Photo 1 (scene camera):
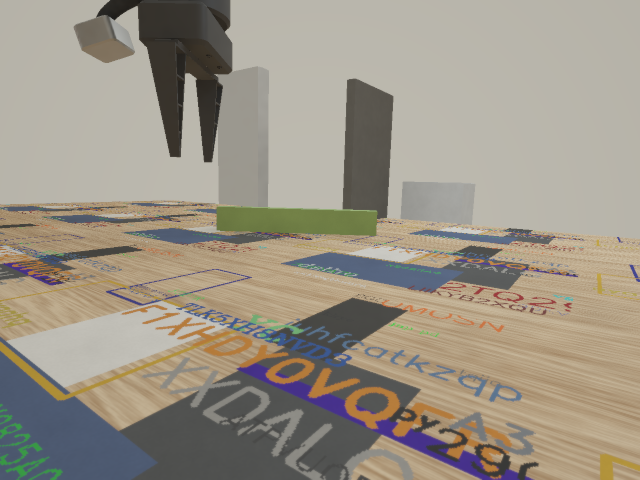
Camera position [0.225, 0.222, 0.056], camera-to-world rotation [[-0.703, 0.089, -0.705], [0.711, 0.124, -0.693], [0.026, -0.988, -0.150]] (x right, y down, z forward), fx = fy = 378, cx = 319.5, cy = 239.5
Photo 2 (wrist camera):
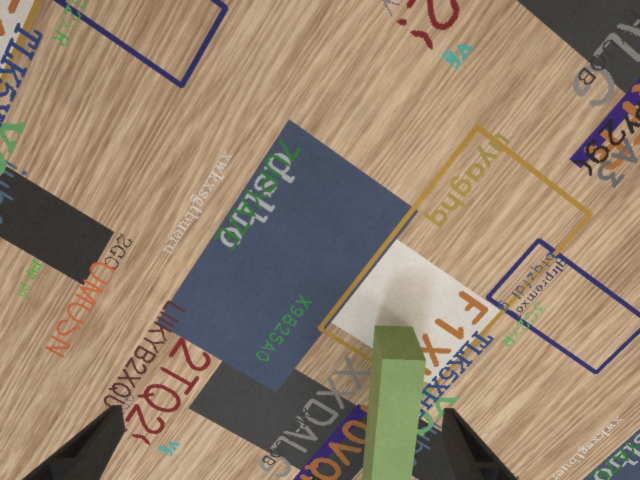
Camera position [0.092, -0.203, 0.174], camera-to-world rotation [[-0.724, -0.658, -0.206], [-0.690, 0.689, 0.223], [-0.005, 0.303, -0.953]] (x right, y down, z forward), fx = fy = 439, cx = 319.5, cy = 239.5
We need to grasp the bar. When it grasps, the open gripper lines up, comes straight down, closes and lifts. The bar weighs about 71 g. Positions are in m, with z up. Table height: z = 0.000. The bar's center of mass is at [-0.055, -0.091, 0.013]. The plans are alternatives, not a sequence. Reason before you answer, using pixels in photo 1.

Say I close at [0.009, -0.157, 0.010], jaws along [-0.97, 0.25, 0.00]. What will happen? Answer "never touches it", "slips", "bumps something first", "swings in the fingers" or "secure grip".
Open fingertips: [173, 222] and [251, 220]
Their height above the table: 0.010 m
Way in: clear.
The fingers overlap it by 0.017 m from their tips.
They meet a corner or a slope.
That's too steep for friction to hold.
Answer: slips

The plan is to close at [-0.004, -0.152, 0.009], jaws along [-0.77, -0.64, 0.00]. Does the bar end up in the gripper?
Open fingertips: [213, 226] and [238, 218]
Their height above the table: 0.009 m
Way in: clear.
The fingers overlap it by 0.018 m from their tips.
Width at the pads: 0.016 m
Once gripped, the pads press on it head-on.
Weight: about 71 g
Center of mass: [296, 220], 0.079 m horizontally from the middle of where it's gripped
The pads can hold that.
Answer: Yes

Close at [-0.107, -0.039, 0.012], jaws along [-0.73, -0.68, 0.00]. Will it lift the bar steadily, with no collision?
Open fingertips: [365, 227] and [359, 219]
Their height above the table: 0.012 m
Way in: clear.
The fingers overlap it by 0.014 m from their tips.
Width at the pads: 0.016 m
Once gripped, the pads press on it head-on.
Weight: about 71 g
Center of mass: [296, 220], 0.073 m horizontally from the middle of where it's gripped
The pads can hold that.
Answer: Yes

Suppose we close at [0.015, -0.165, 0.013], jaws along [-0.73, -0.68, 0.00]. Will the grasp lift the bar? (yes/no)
Open fingertips: [191, 222] and [216, 215]
Their height above the table: 0.013 m
Way in: clear.
Between the pads: nothing. They close 0.010 m to the side of it.
Answer: no

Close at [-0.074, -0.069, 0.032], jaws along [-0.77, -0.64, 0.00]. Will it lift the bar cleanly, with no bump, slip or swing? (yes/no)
Open fingertips: [319, 207] and [325, 202]
Their height above the table: 0.032 m
Way in: clear.
Between the pads: nothing. They close 0.005 m short of it.
Answer: no

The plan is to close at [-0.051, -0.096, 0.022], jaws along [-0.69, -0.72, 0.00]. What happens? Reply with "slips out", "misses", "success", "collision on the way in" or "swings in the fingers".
Open fingertips: [292, 209] and [288, 215]
Their height above the table: 0.022 m
Way in: clear.
The fingers overlap it by 0.004 m from their tips.
Width at the pads: 0.017 m
Once gripped, the pads press on it head-on.
Weight: about 71 g
Center of mass: [296, 220], 0.007 m horizontally from the middle of where it's gripped
The pads can hold that.
Answer: success

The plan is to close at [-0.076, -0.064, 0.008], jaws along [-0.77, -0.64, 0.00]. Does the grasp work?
Open fingertips: [323, 231] and [329, 222]
Their height above the table: 0.008 m
Way in: clear.
The fingers overlap it by 0.019 m from their tips.
Width at the pads: 0.016 m
Once gripped, the pads press on it head-on.
Weight: about 71 g
Center of mass: [296, 220], 0.034 m horizontally from the middle of where it's gripped
The pads can hold that.
Answer: Yes
